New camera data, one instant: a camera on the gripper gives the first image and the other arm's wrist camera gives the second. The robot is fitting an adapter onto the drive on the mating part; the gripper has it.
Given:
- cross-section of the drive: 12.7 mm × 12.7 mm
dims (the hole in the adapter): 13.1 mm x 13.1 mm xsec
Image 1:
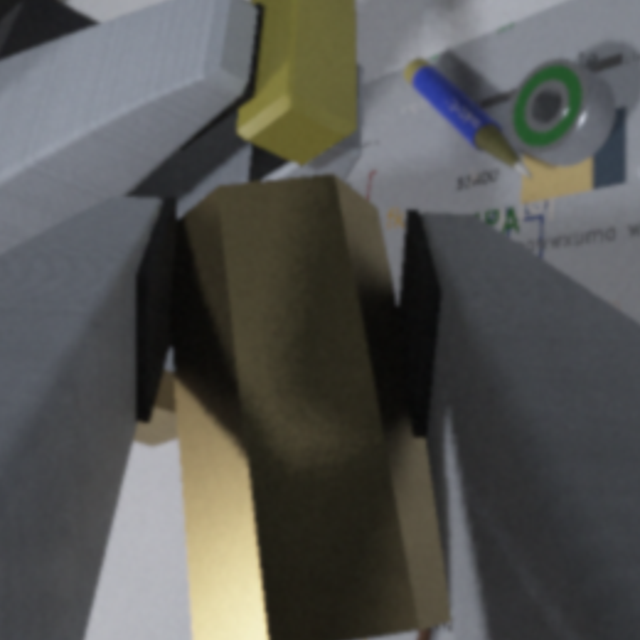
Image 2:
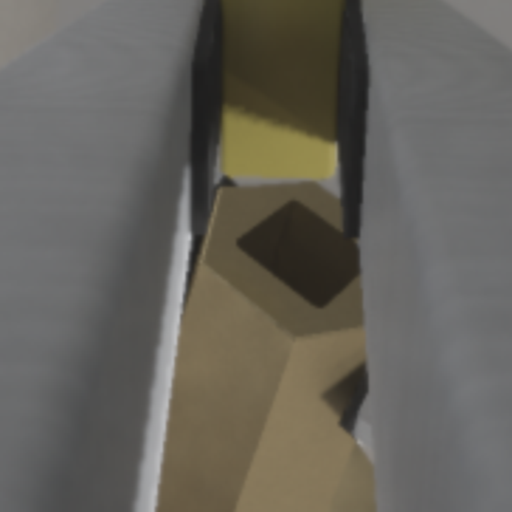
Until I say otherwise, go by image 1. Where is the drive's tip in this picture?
(296, 138)
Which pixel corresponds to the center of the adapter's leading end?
(271, 217)
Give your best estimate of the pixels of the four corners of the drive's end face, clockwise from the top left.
(243, 140), (290, 106), (349, 136), (301, 168)
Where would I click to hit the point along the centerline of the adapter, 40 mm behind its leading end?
(322, 572)
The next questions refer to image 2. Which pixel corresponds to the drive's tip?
(278, 150)
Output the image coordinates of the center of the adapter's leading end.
(306, 250)
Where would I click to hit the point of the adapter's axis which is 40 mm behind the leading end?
(223, 489)
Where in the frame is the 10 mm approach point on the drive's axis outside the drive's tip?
(275, 221)
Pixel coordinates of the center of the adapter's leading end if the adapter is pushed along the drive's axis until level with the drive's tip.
(310, 148)
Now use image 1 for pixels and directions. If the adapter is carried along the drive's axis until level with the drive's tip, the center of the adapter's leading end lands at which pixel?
(277, 126)
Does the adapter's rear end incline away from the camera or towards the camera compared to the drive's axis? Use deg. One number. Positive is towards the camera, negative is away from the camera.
-8
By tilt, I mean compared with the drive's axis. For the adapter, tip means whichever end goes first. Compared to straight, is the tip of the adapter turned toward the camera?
Yes
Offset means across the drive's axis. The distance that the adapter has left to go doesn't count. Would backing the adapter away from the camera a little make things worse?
No
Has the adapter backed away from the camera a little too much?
No
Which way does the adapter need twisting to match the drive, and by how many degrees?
Clockwise, 35°
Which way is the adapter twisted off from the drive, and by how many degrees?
Counterclockwise, 35°
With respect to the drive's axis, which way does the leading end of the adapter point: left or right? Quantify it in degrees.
Left, 11°
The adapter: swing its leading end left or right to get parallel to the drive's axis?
Right
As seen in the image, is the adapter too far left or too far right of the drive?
Too far left
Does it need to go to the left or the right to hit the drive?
right
